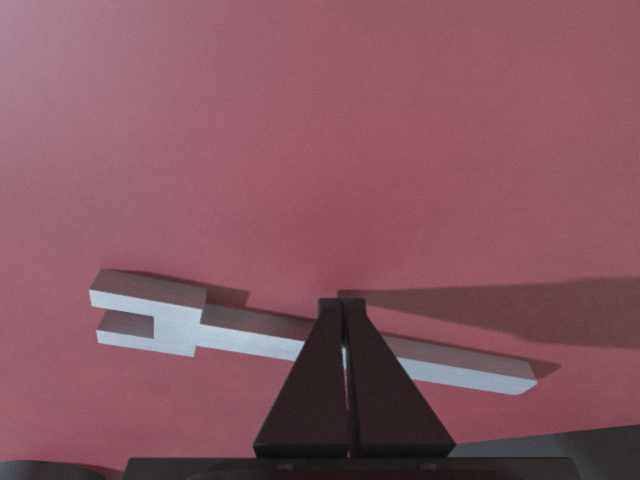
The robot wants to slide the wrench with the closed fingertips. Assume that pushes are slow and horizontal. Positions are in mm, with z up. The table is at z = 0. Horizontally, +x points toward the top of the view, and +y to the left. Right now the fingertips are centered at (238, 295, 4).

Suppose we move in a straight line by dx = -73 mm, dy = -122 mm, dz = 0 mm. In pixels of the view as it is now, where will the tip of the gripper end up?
(564, 385)

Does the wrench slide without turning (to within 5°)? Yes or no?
Yes

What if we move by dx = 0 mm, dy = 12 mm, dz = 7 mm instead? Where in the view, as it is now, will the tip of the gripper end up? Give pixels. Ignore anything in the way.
(310, 319)
